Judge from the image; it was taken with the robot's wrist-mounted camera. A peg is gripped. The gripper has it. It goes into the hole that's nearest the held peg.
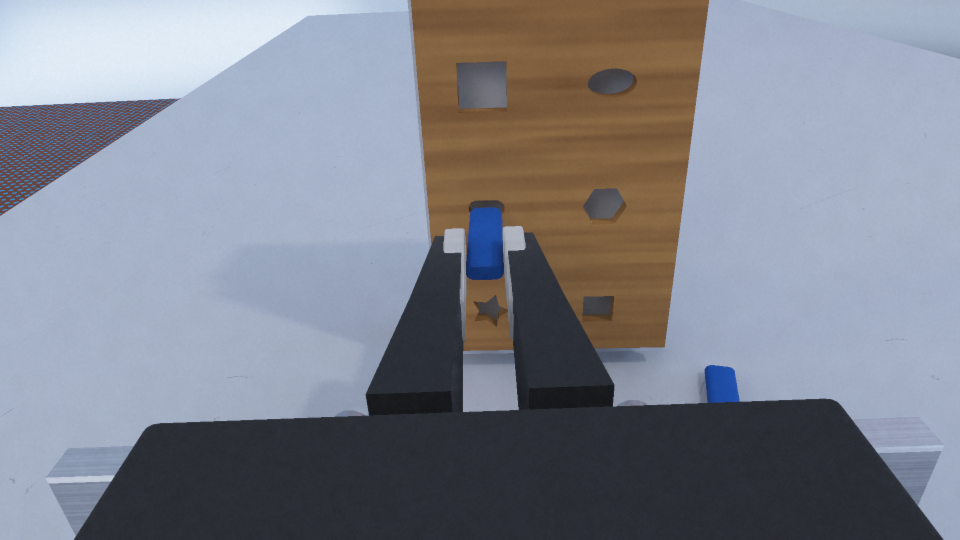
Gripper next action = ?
It's lined up and straight, so push it straight in.
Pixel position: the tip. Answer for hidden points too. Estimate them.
[485, 214]
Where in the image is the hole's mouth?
[486, 209]
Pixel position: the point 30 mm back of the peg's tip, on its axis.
[484, 269]
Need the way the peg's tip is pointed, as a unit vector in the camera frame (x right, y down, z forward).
[0.02, -0.48, 0.88]
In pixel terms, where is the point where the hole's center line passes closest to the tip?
[486, 214]
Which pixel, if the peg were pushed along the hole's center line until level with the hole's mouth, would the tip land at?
[486, 209]
